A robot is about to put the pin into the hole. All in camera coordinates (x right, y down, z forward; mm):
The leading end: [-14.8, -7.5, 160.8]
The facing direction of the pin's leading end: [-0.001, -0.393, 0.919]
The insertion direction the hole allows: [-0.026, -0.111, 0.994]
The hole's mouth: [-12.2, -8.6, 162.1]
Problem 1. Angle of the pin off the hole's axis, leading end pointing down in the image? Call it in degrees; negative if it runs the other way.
-17
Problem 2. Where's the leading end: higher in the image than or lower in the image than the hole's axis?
lower
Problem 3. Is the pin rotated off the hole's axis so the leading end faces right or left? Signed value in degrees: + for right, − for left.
1
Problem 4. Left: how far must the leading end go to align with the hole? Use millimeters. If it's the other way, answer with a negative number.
-2.6
